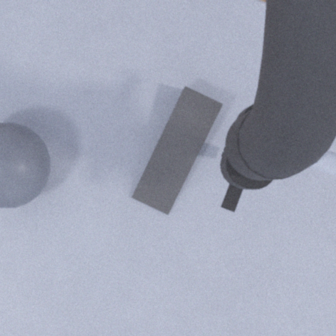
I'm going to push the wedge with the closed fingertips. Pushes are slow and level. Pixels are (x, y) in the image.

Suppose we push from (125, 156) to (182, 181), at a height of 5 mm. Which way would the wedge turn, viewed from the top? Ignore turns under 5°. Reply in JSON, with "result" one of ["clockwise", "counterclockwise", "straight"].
{"result": "counterclockwise"}
